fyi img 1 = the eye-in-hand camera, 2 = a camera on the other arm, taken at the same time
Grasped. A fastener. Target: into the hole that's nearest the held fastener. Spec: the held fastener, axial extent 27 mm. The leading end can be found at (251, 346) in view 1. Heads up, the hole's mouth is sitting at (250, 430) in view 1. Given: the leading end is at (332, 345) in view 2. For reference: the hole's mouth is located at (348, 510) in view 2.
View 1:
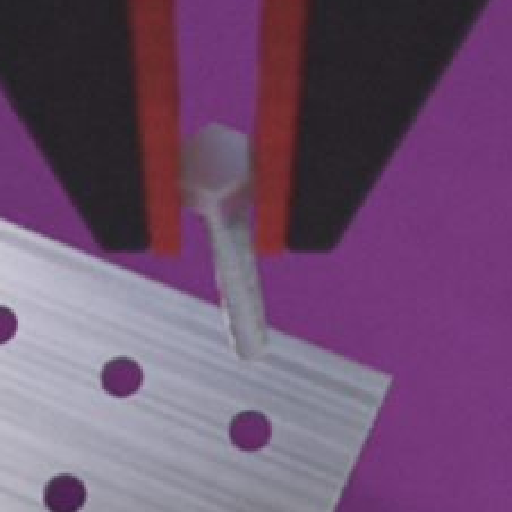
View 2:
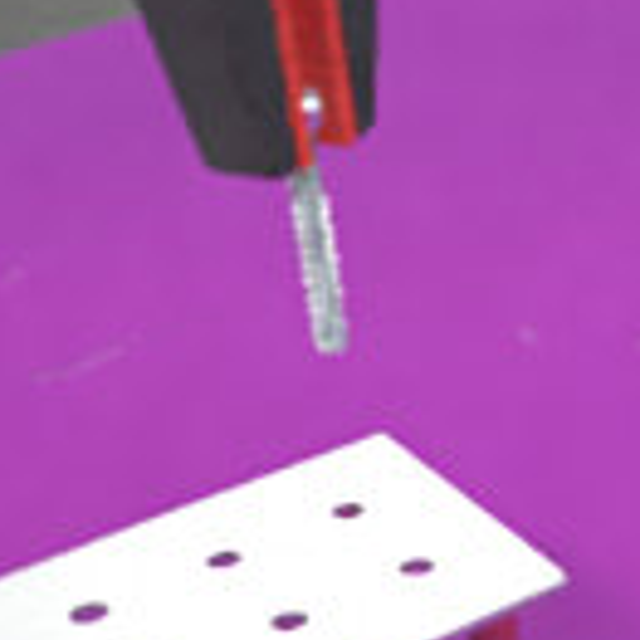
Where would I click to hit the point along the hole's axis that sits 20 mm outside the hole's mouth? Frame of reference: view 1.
(246, 342)
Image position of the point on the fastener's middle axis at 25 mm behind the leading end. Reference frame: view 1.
(217, 175)
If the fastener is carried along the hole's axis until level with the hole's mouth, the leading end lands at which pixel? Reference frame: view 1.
(253, 431)
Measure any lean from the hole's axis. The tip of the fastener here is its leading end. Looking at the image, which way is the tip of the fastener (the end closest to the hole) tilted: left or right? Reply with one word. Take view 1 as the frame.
right
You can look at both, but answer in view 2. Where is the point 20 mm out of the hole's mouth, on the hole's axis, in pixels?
(328, 340)
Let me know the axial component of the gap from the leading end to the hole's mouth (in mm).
19.3 mm
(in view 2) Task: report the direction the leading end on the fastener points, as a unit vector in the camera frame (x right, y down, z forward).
[0.00, 0.83, 0.56]
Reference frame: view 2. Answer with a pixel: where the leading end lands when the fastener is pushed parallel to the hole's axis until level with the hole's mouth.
(351, 509)
